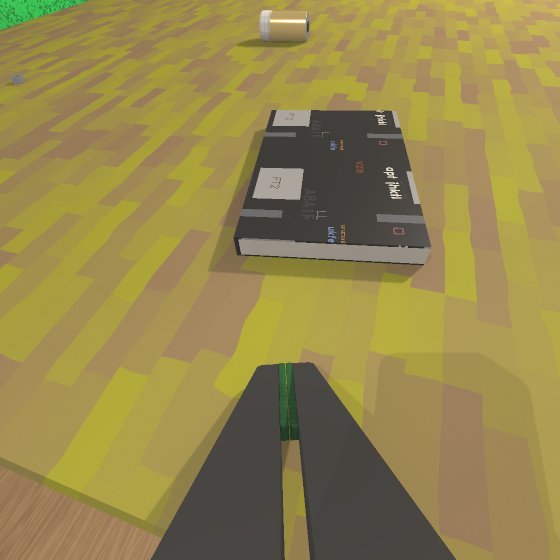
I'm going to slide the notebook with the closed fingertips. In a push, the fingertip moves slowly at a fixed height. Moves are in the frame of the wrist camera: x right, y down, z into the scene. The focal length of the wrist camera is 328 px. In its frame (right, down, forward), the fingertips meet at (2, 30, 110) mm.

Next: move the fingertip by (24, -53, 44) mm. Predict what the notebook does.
It slides along with almost no turn.

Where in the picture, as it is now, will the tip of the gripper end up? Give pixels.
(334, 229)

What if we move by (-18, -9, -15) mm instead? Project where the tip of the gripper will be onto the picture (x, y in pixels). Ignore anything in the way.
(223, 350)

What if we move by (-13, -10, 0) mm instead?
(245, 337)
